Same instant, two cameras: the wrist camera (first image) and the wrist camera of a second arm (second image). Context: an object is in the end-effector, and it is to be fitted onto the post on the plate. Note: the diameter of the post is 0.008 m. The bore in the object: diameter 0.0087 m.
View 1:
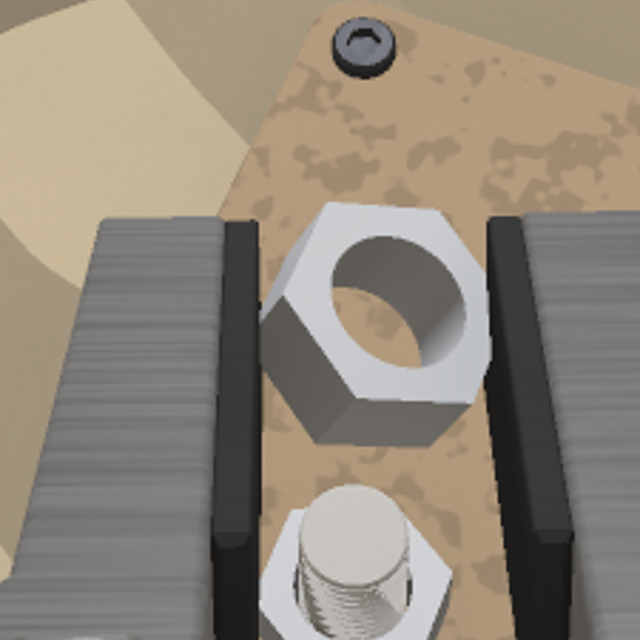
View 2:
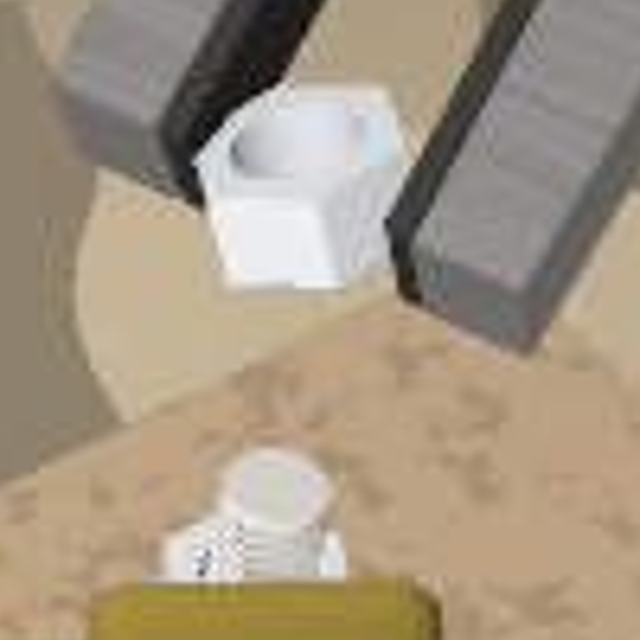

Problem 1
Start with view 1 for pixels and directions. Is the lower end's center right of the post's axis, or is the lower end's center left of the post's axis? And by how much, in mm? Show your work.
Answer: Lower end at [355, 351], post at [353, 535]
Gap along the axis ≈ 25.2 mm
Pushed straight on, it lands at [352, 514]
Its miss has a component of 1.5 px left
Scale that way ≈ 14.33 px/mm
Offset = 1.5 / 14.33 = 0.1 mm
Final answer: left, 0.1 mm
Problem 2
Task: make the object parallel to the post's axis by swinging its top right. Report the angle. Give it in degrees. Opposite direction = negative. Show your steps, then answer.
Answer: Lower end at [355, 351]
10 mm back along its center line: [420, 276]
If it were straight, that would be at [357, 272]
The difference has a component of 63.5 px right
At about 17.28 px/mm, that's 63.5 / 17.28 = 3.7 mm
Its top leans asin(3.7 / 10) = 22° that way, so its lower end points left
Final answer: -22
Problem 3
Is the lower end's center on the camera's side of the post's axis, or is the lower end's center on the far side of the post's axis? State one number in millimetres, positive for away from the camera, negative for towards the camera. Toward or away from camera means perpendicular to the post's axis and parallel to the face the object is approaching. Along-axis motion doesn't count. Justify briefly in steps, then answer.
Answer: View 1: lower end at [355, 351], post at [353, 535]
View 2: lower end at [318, 230], post at [277, 486]
Let g be the gap along the axis, d the offset away from view 1's camera, and s the offset to the right in view 1
s ≈ -0.1 mm
In view 1 it looks 11.0 mm out along the axis: 0.38 g + 0.92 d = 11.0
In view 2 it looks 16.4 mm out along the axis: 0.69 g - 0.67 d + 0.27 s = 16.4
Solving: g = 25.3 mm, d = 1.5 mm
Final answer: 1.5
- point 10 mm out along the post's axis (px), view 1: [354, 476]
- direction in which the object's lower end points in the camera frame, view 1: [-0.35, 0.54, 0.76]
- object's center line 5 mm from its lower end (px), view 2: [302, 165]
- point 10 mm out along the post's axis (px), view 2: [297, 384]
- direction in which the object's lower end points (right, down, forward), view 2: [0.26, 0.81, 0.53]
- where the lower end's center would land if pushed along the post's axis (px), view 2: [268, 499]
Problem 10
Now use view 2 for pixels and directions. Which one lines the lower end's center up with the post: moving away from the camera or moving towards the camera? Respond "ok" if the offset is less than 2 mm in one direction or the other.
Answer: ok
